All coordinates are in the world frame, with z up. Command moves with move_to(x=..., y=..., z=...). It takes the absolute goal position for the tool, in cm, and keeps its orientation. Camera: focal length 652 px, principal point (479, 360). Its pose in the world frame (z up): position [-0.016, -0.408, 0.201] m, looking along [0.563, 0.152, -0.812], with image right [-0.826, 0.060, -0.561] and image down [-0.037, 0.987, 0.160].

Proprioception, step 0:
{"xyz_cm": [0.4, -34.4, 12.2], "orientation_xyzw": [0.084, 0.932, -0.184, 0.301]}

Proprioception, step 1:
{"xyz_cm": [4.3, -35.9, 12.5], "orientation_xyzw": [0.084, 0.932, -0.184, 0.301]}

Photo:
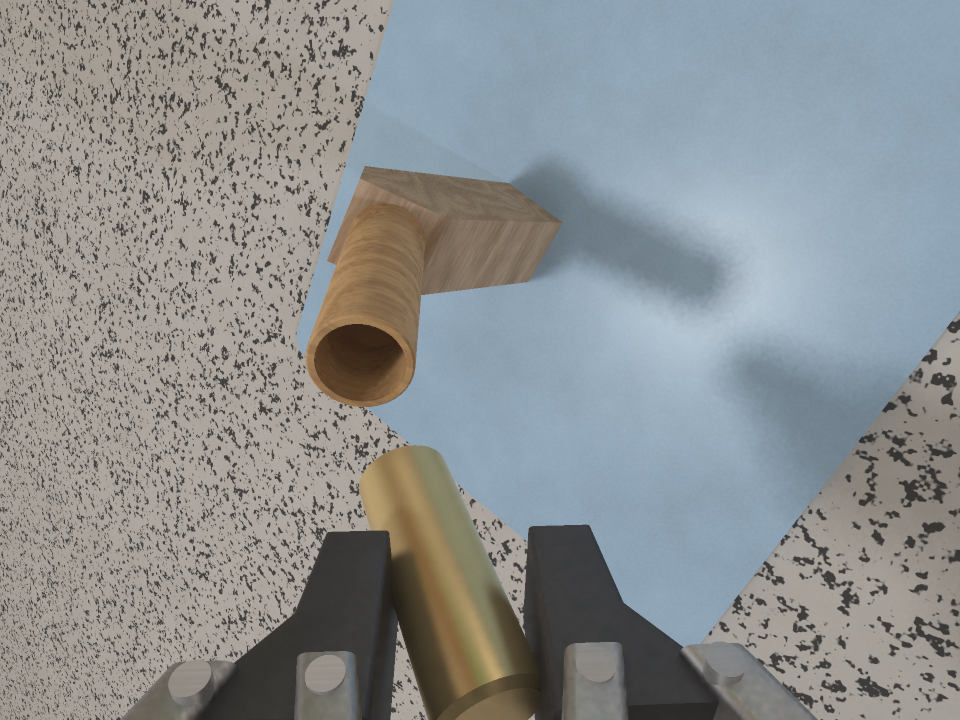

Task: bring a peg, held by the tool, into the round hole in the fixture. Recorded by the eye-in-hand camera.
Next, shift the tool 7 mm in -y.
move_to(x=4.3, y=-36.6, z=12.5)

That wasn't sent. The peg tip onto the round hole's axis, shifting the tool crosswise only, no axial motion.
move_to(x=4.4, y=-37.5, z=13.4)
